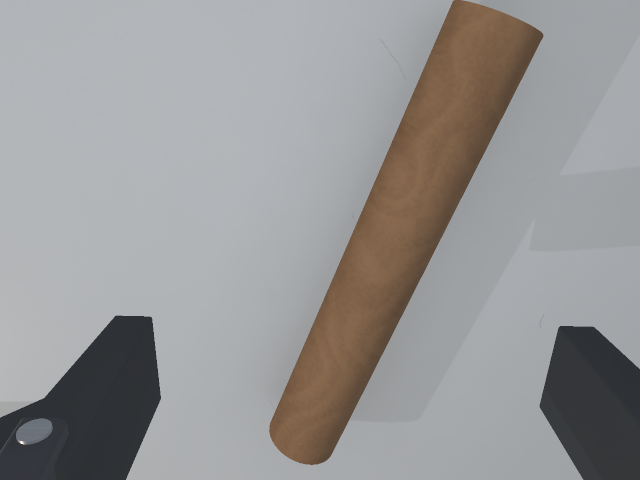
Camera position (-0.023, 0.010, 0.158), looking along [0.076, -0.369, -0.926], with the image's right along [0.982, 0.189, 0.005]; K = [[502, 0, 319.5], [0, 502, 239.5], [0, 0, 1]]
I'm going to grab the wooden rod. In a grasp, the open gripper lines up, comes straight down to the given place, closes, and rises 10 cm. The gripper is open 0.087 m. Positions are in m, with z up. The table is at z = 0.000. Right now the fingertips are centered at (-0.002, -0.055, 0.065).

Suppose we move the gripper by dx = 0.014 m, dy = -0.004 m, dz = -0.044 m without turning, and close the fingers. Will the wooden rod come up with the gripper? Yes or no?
No

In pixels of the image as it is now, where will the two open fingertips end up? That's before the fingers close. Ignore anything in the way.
(245, 291) and (526, 298)

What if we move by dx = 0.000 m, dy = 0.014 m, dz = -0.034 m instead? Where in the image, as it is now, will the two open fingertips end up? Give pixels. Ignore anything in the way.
(197, 242) and (513, 250)

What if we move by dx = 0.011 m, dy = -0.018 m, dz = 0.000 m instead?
(200, 431) and (566, 439)

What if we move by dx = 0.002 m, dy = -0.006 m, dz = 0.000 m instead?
(163, 383) and (547, 391)

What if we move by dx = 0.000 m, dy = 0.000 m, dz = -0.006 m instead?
(163, 345) and (538, 353)
